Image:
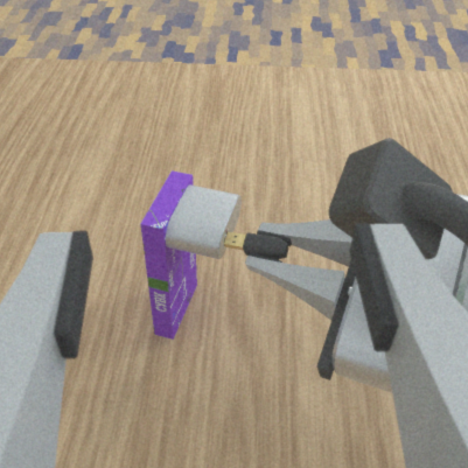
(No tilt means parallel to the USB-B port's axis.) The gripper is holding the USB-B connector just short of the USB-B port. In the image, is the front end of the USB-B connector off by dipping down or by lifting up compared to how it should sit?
down
